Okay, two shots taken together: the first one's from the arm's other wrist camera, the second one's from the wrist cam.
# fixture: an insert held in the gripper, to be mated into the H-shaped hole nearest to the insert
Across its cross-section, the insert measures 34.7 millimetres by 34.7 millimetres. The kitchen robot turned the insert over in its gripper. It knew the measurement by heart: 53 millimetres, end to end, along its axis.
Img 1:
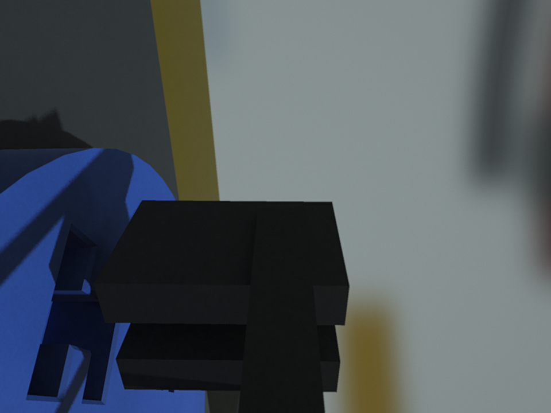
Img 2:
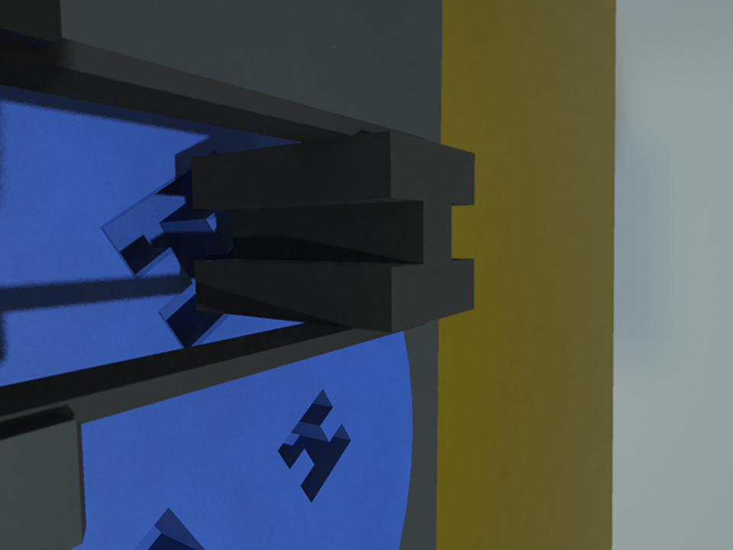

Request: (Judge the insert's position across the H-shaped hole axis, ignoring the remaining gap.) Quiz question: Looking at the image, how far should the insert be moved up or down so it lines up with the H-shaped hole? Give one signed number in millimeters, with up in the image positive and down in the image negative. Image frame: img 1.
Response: -8 mm

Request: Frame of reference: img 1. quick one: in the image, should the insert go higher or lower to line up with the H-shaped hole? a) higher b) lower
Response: b

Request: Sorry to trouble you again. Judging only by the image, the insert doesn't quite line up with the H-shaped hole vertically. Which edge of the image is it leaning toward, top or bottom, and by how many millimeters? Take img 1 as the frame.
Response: Top, 8 mm

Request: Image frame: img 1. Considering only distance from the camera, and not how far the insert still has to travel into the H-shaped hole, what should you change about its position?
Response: Move it closer to the camera

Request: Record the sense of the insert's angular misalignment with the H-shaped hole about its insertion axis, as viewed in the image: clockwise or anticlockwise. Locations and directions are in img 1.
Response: clockwise

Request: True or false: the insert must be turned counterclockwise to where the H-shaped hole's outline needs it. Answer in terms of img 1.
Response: True

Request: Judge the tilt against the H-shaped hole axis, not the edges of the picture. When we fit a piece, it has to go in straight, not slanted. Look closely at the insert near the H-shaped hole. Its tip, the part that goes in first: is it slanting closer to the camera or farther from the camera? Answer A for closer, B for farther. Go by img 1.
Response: A
